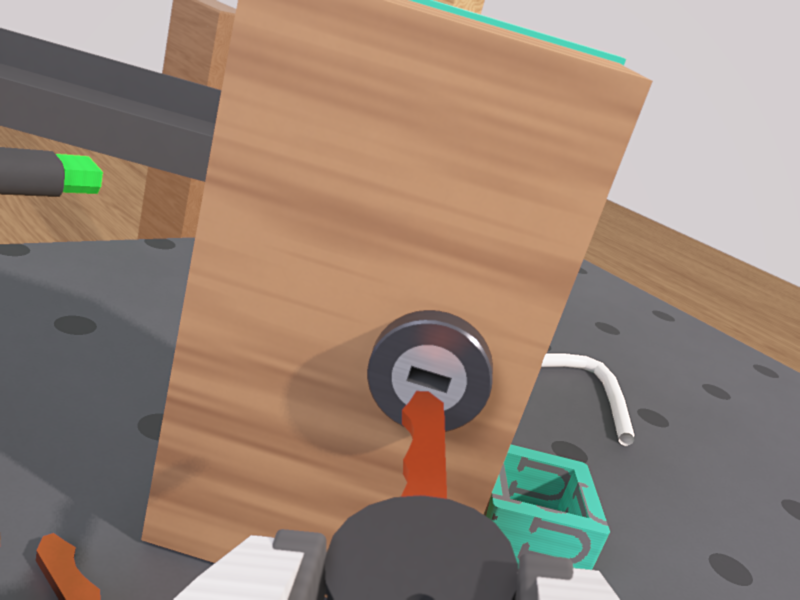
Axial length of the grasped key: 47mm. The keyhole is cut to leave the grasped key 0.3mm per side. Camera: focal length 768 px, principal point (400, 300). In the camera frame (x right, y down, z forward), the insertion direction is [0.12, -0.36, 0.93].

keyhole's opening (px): (428, 379)
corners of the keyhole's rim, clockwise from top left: (411, 365), (452, 377), (446, 393), (406, 381)
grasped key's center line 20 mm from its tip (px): (421, 482)
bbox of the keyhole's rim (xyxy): [406, 365, 452, 393]
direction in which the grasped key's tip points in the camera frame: [0.03, -0.46, 0.89]
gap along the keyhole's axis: 8 mm
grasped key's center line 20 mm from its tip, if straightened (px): (407, 468)
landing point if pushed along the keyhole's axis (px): (426, 374)

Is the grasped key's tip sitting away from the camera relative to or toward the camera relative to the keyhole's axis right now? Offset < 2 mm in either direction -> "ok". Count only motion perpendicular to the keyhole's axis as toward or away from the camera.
ok

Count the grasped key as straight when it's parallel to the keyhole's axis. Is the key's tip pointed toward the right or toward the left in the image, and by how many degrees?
Toward the left, 6°

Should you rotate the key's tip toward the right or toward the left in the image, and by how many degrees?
Toward the right, 6°

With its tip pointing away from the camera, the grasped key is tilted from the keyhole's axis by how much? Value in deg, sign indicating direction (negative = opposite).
-5

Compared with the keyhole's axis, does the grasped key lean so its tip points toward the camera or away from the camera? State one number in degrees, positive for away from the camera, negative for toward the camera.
-5

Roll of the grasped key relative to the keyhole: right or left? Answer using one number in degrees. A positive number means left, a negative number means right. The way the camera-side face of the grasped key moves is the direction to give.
14

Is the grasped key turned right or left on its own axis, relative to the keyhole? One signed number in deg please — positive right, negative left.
-14
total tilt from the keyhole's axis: 8°
